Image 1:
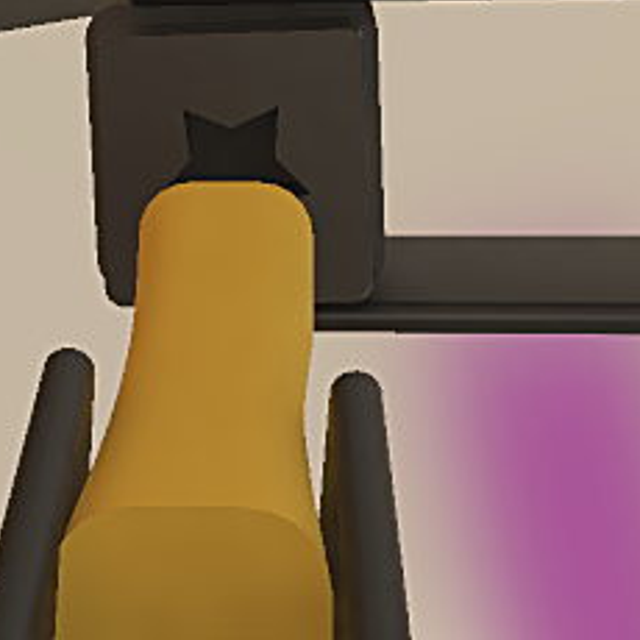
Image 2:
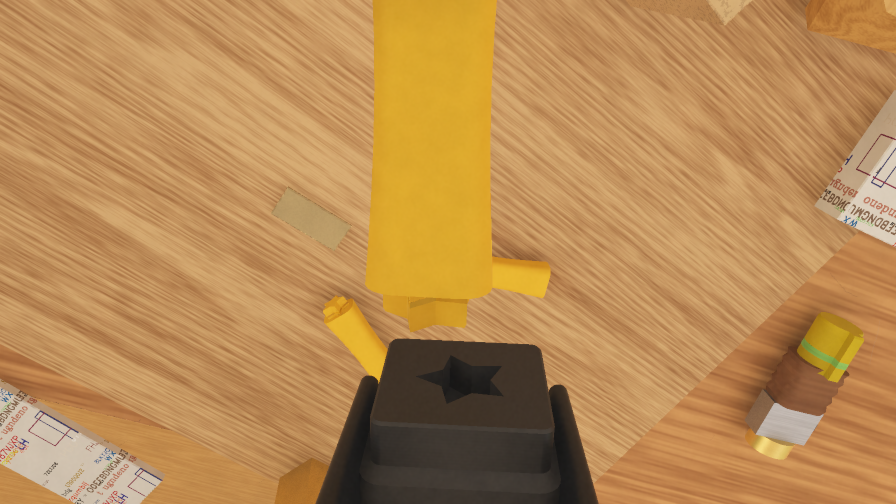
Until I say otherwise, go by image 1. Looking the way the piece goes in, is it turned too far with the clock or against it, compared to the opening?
With it
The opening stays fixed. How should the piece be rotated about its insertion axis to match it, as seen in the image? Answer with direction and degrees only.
counterclockwise 2 degrees
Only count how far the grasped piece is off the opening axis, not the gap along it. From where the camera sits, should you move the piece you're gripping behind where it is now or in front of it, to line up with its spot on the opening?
In front
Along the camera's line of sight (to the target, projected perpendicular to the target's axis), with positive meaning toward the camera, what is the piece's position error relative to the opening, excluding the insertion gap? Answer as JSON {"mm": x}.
{"mm": -5.2}
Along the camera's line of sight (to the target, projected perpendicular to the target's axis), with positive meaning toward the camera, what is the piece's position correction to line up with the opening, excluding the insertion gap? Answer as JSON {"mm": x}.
{"mm": 5.2}
